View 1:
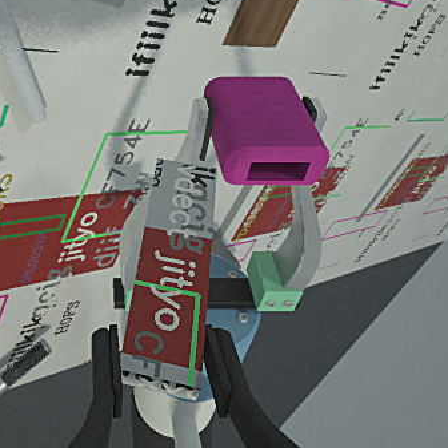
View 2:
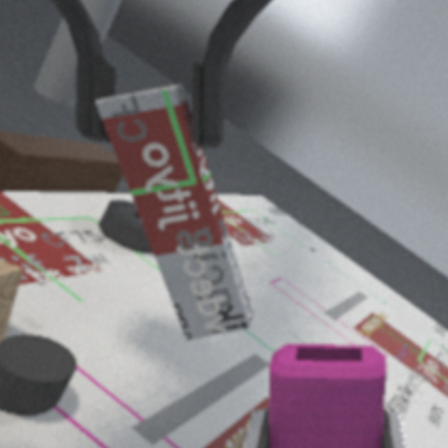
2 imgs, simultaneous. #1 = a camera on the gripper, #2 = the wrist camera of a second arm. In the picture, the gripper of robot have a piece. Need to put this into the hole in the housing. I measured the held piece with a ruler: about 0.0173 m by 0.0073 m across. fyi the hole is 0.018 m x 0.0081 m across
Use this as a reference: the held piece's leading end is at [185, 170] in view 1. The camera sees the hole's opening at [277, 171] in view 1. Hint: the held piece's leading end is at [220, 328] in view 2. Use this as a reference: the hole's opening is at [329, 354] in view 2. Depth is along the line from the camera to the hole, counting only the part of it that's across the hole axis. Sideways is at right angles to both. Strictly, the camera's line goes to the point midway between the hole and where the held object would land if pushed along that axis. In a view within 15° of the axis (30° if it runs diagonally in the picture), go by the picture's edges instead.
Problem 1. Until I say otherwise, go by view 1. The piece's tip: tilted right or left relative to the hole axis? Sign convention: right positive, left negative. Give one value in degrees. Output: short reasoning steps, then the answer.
Tip at [185, 170]
50 mm back along its center line: [164, 332]
If it were straight, that would be at [219, 329]
The difference has a component of 54.6 px left
At about 4.41 px/mm, that's 54.6 / 4.41 = 12.4 mm
Its rear end leans asin(12.4 / 50) = 14° that way, so its tip points right
So: 14

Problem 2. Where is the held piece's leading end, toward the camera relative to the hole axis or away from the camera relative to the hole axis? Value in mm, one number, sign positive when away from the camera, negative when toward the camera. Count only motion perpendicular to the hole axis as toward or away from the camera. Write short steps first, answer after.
View 1: tip at [185, 170], hole at [277, 171]
View 2: tip at [220, 328], hole at [329, 354]
Let g be the gap along the axis, d the offset away from view 1's camera, and s the offset to the right in view 1
s ≈ -25.7 mm
In view 1 it looks -8.8 mm out along the axis: 0.75 g + 0.66 d + 0.07 s = -8.8
In view 2 it looks 6.4 mm out along the axis: 0.88 g - 0.44 d + 0.18 s = 6.4
Solving: g = 4.6 mm, d = -15.8 mm
So: -15.8

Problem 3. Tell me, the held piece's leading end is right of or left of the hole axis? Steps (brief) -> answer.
Tip at [185, 170], hole at [277, 171]
Gap along the axis ≈ 4.6 mm
Pushed straight in, it lands at [183, 160]
Its miss has a component of 86.8 px left
Scale that way ≈ 3.38 px/mm
Offset = 86.8 / 3.38 = 25.7 mm
So: Left
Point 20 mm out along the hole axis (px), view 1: [298, 222]
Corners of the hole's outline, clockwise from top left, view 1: [251, 162], [310, 162], [303, 180], [245, 180]
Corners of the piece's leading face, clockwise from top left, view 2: [192, 327], [253, 315], [250, 329], [186, 340]
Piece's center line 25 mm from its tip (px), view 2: [192, 244]
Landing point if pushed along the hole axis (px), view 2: [221, 343]
